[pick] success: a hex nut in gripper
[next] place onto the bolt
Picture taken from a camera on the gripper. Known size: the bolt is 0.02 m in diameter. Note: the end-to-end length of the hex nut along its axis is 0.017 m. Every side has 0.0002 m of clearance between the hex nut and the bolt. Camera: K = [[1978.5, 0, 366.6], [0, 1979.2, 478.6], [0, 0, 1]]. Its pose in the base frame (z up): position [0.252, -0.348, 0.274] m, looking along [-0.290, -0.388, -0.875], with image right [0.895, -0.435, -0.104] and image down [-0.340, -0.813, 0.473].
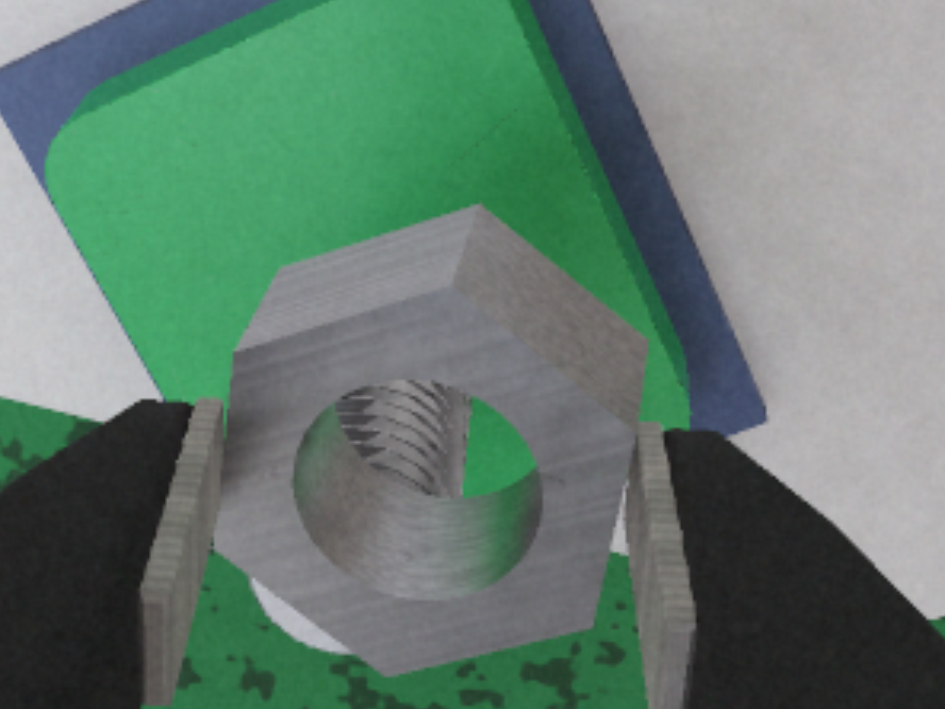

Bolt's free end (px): (345, 572)
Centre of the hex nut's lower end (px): (447, 397)
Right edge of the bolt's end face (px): (440, 590)
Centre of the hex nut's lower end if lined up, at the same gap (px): (342, 587)
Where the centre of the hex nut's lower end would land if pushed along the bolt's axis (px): (449, 383)
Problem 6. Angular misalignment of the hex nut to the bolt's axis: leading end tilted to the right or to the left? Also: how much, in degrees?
4° right
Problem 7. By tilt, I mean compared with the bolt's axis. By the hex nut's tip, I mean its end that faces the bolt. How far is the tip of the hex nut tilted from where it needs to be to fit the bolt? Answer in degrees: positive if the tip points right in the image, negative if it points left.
+4°
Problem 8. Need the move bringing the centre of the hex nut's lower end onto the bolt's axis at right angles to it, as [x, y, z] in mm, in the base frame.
[-17.2, -14.0, 0.0]
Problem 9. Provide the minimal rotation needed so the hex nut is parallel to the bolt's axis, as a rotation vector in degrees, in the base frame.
[1, 4, 0]
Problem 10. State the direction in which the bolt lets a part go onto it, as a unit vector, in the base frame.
[0.00, 0.00, -1.00]
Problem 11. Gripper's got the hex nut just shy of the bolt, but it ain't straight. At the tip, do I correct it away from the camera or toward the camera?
Away
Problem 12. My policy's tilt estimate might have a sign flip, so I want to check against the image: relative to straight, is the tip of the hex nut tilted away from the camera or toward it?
The tip is tilted toward the camera.
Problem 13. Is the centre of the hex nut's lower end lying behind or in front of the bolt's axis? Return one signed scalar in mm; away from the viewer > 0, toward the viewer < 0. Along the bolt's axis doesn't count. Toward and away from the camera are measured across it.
-21.4
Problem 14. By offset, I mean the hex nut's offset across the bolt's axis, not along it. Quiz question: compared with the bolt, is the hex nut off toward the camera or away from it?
Toward it
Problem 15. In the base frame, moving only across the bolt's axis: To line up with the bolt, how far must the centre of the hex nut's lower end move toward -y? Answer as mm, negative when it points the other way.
14.0
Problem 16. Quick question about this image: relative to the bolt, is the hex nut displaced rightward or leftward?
It's displaced rightward.
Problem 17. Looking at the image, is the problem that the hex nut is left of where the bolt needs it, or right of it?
It's right of it.
